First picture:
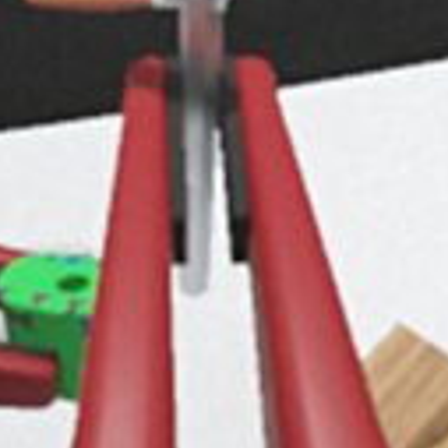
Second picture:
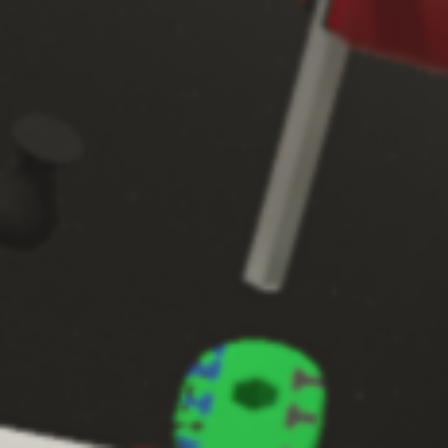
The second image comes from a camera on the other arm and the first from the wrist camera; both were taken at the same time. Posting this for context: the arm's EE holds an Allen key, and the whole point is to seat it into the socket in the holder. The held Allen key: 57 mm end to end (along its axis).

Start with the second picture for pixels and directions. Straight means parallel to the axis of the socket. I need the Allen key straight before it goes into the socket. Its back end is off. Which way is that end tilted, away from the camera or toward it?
Away from the camera.
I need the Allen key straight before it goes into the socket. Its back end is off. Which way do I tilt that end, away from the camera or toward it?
Toward the camera.
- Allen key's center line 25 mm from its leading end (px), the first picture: (197, 165)
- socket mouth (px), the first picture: (72, 282)
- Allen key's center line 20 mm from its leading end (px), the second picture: (304, 134)
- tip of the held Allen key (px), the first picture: (193, 286)
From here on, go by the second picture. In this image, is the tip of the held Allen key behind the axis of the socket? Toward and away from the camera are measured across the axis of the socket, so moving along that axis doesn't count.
yes
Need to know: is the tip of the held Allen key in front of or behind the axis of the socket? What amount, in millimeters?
19.5 mm behind
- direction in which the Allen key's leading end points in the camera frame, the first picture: [0.00, 0.83, 0.55]
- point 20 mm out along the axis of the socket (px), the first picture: (53, 171)
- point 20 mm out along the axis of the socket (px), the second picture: (260, 247)
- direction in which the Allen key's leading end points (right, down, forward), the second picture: [-0.20, 0.83, 0.51]
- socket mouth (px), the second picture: (255, 392)
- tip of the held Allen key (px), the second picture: (263, 280)
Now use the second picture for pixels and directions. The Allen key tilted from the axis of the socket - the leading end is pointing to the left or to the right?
left
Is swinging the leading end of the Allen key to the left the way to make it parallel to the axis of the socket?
no
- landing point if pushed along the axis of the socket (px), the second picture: (263, 287)
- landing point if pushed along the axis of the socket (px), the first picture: (193, 292)
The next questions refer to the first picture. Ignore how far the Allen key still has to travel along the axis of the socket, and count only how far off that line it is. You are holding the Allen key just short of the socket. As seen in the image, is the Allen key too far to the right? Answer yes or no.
Yes
